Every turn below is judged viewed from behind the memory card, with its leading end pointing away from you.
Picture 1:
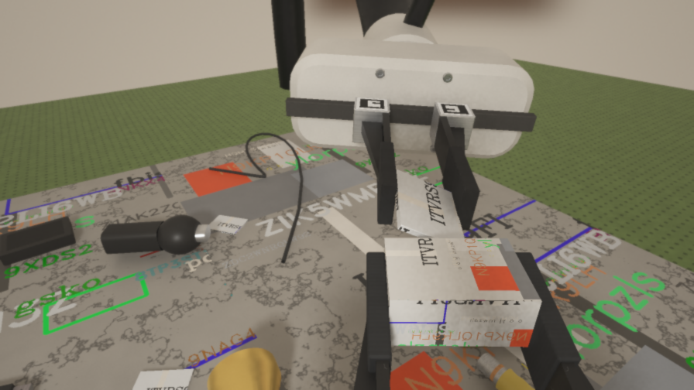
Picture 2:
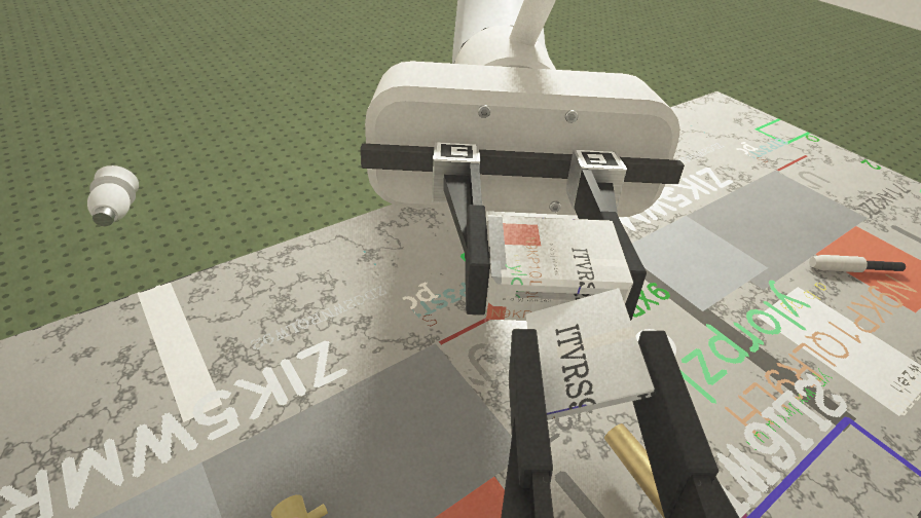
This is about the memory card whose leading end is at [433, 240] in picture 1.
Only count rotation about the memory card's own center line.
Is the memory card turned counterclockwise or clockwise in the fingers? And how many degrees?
Counterclockwise, 22°

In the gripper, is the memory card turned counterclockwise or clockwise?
Counterclockwise
